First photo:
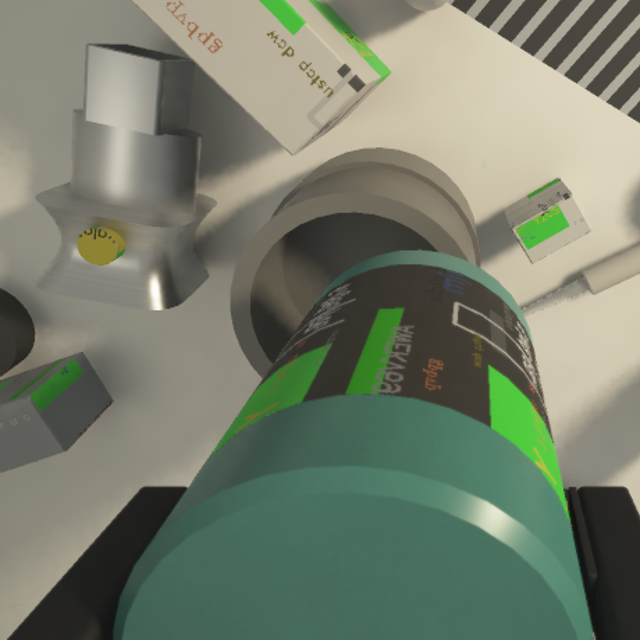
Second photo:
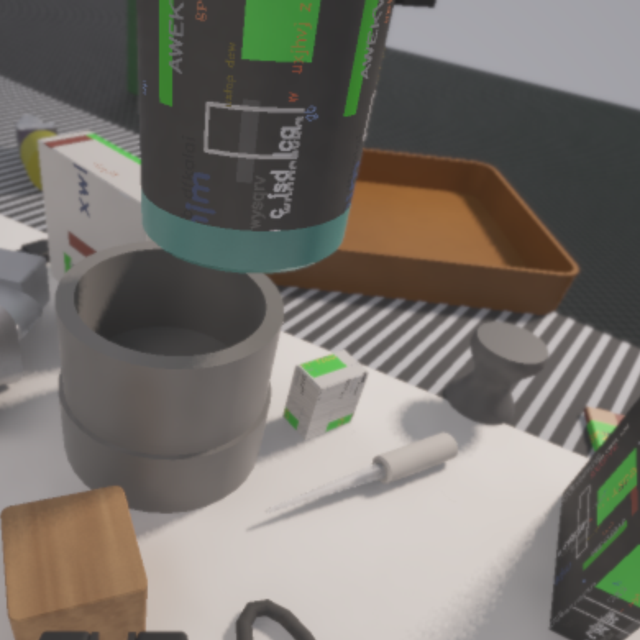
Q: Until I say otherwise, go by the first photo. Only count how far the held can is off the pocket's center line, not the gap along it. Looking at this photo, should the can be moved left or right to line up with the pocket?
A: It should be moved left.

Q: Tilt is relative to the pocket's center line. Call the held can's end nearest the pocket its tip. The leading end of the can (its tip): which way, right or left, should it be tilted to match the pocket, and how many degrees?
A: Left, 3°

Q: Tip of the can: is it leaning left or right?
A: Right.

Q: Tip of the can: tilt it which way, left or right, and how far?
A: 3° to the left
